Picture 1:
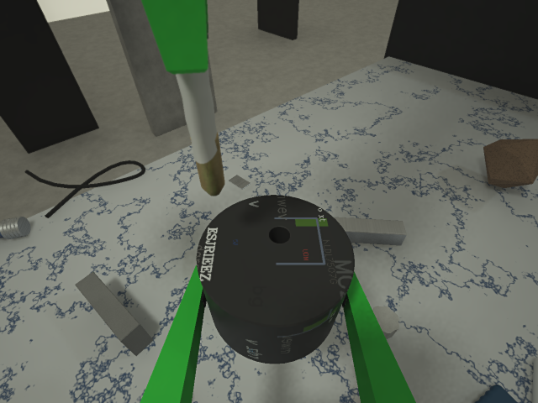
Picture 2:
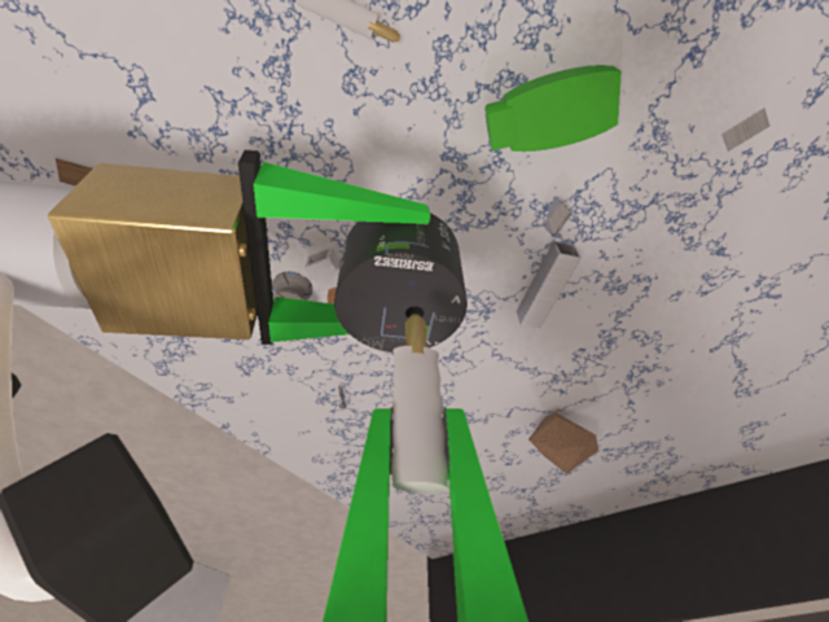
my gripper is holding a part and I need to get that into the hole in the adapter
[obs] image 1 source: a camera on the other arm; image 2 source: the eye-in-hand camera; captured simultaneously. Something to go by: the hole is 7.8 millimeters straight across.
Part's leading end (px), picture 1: (214, 192)
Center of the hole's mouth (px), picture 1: (279, 234)
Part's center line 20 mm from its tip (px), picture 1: (204, 133)
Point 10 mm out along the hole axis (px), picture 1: (280, 216)
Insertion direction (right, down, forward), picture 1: [0.00, 0.69, 0.72]
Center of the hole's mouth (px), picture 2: (414, 313)
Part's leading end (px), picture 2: (415, 317)
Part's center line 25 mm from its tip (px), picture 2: (416, 373)
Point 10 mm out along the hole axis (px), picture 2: (415, 330)
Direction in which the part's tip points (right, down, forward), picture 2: [-0.01, -0.68, 0.73]
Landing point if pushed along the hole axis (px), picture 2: (414, 274)
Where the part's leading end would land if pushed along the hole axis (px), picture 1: (223, 241)
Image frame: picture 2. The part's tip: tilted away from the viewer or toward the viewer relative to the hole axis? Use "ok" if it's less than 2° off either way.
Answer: ok
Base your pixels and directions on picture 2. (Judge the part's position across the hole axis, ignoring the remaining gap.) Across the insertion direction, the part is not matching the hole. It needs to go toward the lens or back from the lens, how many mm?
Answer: Back from the lens, 20.7 mm.
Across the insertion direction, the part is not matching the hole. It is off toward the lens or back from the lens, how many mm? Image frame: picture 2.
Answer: Toward the lens, 20.7 mm.
